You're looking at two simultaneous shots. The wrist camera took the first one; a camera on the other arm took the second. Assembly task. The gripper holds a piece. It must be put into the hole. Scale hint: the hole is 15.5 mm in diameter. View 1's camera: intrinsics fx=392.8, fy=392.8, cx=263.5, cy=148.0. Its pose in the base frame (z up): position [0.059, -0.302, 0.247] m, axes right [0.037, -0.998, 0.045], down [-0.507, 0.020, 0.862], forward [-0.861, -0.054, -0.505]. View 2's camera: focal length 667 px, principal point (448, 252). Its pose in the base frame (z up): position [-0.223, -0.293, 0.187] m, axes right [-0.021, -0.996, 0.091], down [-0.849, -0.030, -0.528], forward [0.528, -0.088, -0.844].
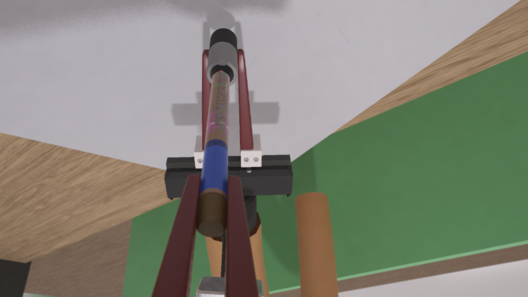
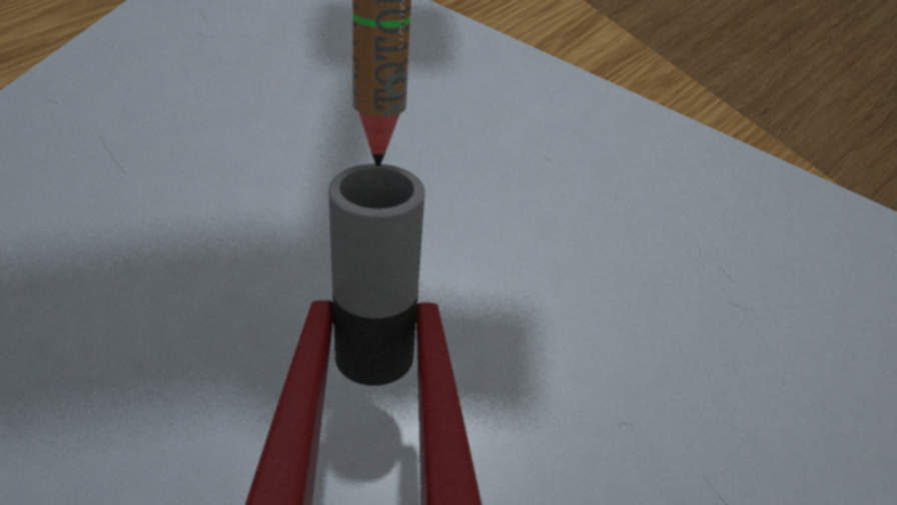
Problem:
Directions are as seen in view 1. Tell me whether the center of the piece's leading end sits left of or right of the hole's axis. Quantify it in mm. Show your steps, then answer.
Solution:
Leading end at (221, 70), hole at (221, 74)
Gap along the axis ≈ 2.7 mm
Pushed straight in, it lands at (221, 68)
Its miss has a component of 0.7 px left
Scale that way ≈ 1.56 px/mm
Offset = 0.7 / 1.56 = 0.4 mm
So: left, 0.4 mm
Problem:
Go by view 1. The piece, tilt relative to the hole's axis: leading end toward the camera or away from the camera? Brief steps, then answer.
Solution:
Leading end at (221, 70)
50 mm back along its center line: (218, 109)
If it were straight, that would be at (218, 116)
The difference has a component of 6.2 px toward the camera
At about 1.54 px/mm, that's 6.2 / 1.54 = 4.0 mm
Its tail end leans asin(4.0 / 50) = 5° that way, so its leading end points away from the camera
So: away
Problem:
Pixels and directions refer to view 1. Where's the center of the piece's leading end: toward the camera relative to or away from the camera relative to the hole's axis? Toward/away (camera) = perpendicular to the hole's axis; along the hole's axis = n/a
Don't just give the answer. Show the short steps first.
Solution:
View 1: leading end at (221, 70), hole at (221, 74)
View 2: leading end at (378, 165), hole at (377, 187)
Let g be the gap along the axis, d the offset away from view 1's camera, and s the offset to the right in view 1
s ≈ -0.4 mm
In view 1 it looks -2.5 mm out along the axis: 0.49 g + 0.87 d = -2.5
In view 2 it looks 4.7 mm out along the axis: 0.84 g - 0.54 d - 0.07 s = 4.7
Solving: g = 2.7 mm, d = -4.4 mm
So: toward
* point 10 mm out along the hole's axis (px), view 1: (221, 82)
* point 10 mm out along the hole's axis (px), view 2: (377, 145)
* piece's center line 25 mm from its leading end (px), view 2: (380, 46)
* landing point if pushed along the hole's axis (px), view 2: (377, 176)
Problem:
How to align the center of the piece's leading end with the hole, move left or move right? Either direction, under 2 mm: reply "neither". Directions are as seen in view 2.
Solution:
neither
